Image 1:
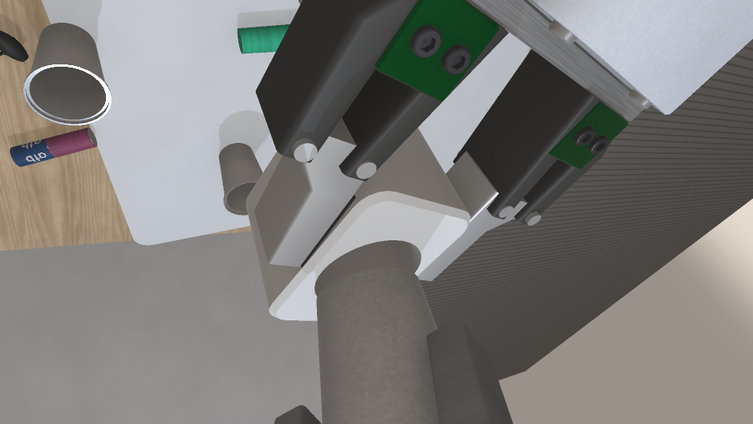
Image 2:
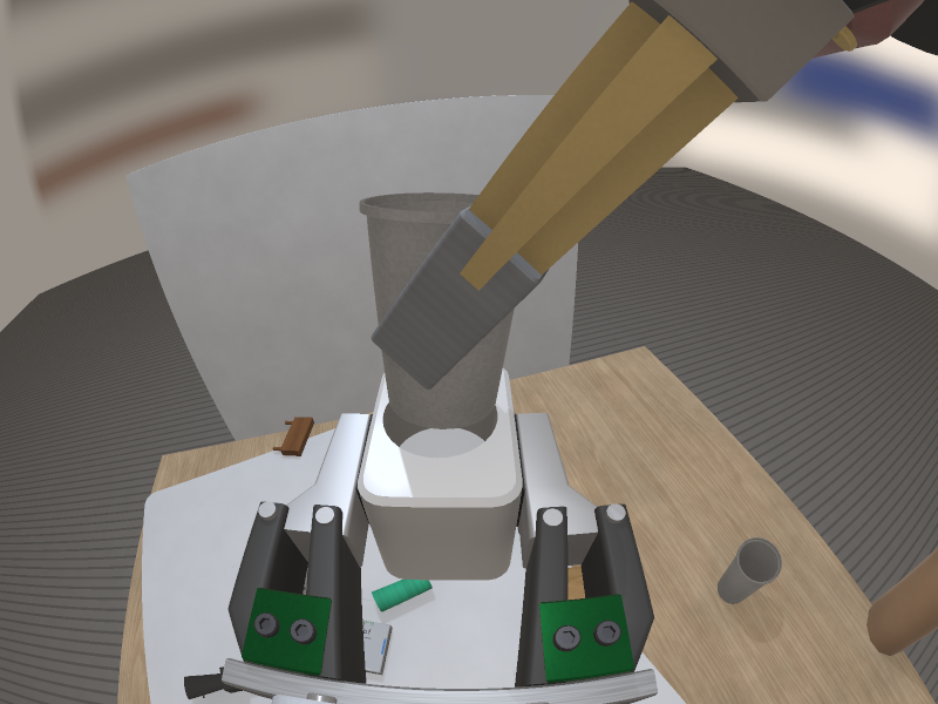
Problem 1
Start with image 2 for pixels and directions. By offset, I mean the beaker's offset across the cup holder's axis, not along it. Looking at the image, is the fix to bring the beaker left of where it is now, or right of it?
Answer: The fix is to bring it left.
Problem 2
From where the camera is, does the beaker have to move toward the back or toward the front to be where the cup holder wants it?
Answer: front
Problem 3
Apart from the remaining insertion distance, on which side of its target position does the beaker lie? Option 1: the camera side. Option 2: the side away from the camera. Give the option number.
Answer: 2
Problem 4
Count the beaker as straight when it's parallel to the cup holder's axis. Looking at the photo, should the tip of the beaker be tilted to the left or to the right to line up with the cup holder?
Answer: To the right.
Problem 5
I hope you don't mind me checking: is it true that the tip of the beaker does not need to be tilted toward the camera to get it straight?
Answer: Yes
